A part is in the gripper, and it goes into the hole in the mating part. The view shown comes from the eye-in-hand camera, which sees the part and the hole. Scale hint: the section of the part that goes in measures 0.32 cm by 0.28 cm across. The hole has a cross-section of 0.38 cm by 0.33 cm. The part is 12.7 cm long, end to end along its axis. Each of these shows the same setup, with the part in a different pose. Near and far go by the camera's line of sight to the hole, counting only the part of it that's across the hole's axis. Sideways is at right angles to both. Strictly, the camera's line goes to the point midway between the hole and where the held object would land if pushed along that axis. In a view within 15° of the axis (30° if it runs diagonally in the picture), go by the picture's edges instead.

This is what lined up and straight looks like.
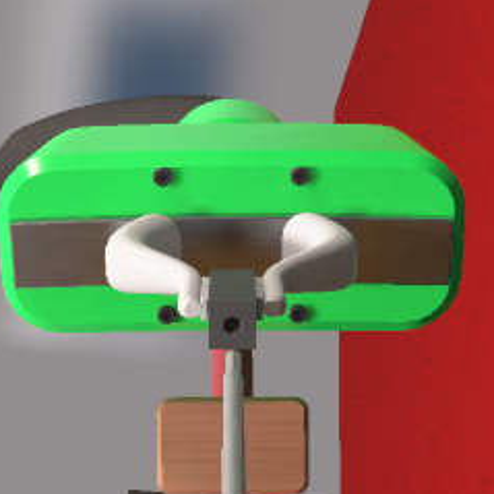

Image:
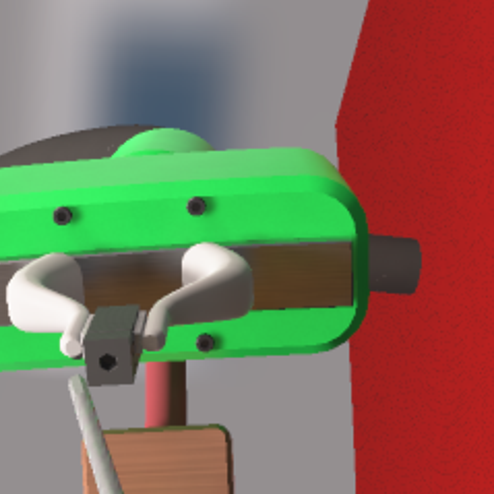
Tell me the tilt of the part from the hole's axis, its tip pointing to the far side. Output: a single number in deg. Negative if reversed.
6
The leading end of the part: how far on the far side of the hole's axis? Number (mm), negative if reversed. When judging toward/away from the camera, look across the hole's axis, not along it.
-2.4

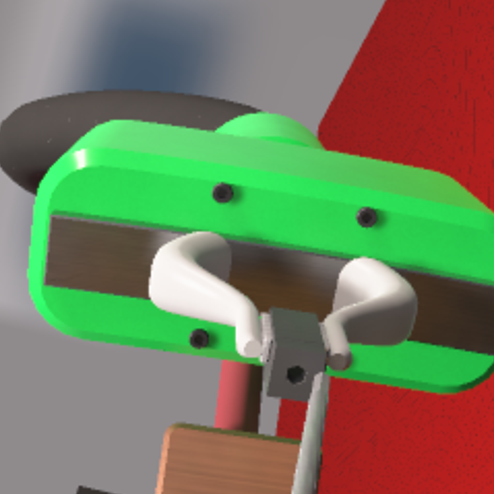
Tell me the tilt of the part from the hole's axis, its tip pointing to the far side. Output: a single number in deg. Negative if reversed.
4
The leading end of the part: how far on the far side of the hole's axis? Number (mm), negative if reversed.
1.4

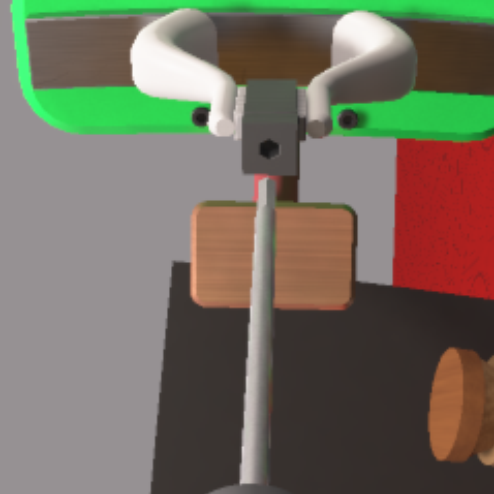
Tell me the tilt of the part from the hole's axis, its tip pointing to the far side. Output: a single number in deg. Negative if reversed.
-3
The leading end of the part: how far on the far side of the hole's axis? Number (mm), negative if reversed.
2.4

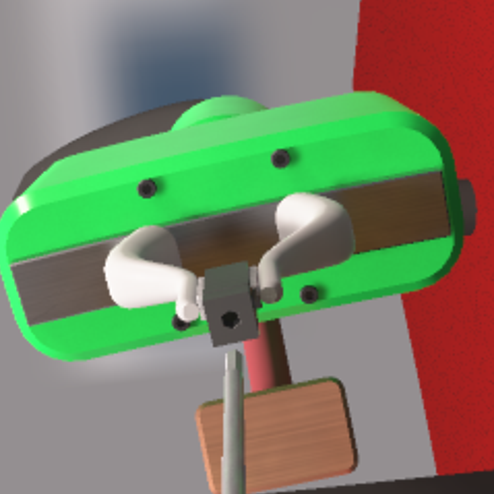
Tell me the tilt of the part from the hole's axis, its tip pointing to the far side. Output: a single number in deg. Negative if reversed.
0
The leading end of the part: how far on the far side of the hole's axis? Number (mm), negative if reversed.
1.0

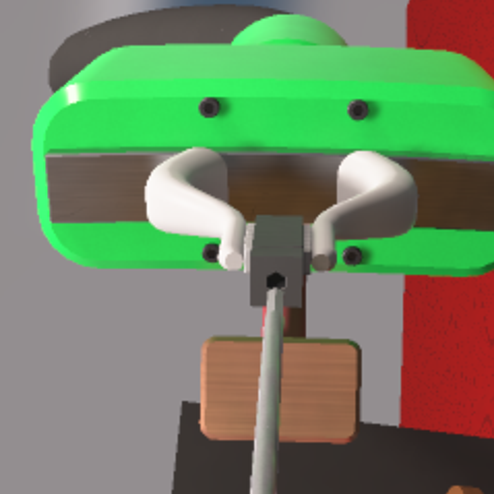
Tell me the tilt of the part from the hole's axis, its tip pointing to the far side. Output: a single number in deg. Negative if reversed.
0
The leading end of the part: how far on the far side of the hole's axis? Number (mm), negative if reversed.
0.0

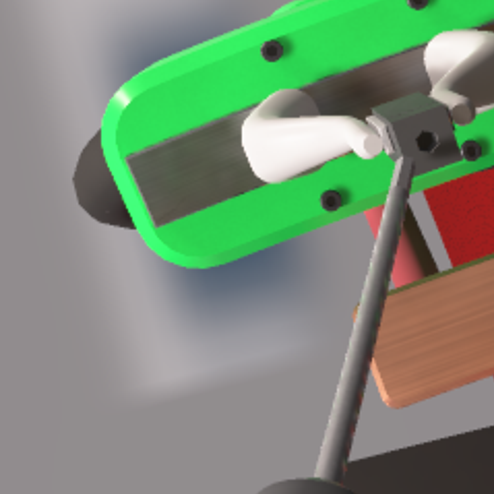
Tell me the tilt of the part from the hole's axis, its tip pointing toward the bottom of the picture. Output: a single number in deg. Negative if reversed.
-21
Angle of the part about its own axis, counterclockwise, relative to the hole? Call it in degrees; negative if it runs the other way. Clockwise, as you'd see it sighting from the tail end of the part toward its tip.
-5
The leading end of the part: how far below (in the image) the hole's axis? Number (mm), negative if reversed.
3.3

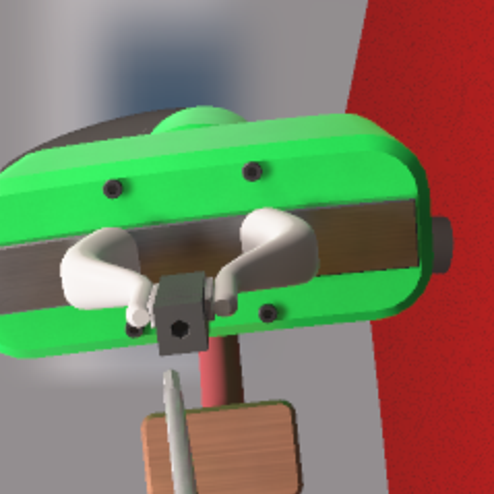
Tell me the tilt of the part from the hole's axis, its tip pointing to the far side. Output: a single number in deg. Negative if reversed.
2
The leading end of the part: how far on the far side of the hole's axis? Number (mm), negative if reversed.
5.2
